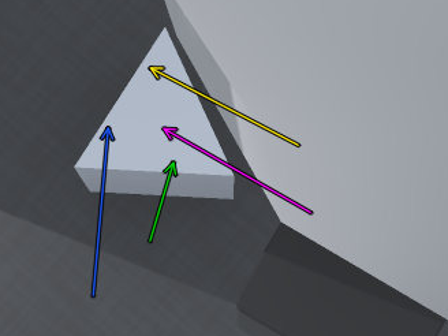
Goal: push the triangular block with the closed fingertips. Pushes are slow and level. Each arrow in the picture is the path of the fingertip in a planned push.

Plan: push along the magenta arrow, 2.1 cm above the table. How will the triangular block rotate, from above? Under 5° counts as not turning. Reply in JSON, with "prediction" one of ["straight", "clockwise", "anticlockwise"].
{"prediction": "clockwise"}
